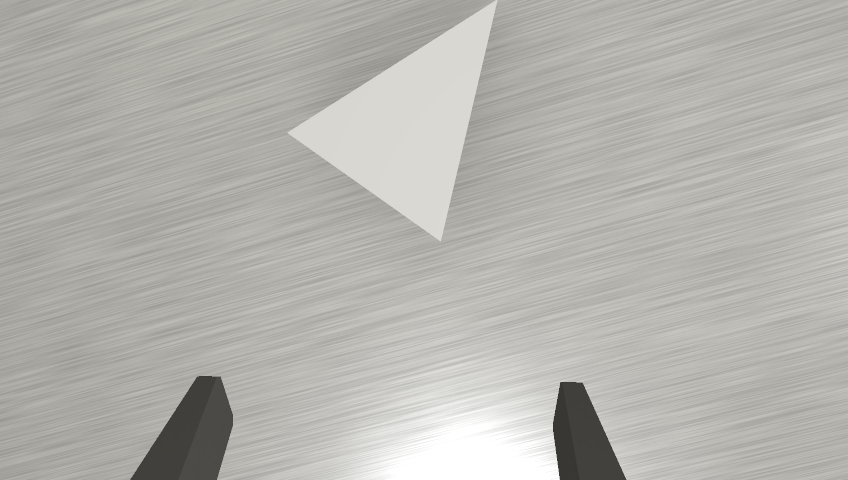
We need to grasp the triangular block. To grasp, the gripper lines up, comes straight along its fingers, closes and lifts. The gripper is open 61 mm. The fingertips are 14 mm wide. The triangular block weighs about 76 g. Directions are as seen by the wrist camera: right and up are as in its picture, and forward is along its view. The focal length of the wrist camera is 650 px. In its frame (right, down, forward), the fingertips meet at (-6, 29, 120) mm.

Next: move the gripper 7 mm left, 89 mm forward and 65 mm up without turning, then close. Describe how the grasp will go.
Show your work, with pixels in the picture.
Open fingertips: (287, 128) and (476, 129)
Their height above the table: 29 mm
Way in: clear.
The fingers overlap it by 19 mm from their tips.
Width at the pads: 55 mm
Once gripped, the pads press on it about 5° from head-on.
Weight: about 76 g
Center of mass: (411, 123)
The pads can hold that.
Answer: It's held firmly, and lifts cleanly.
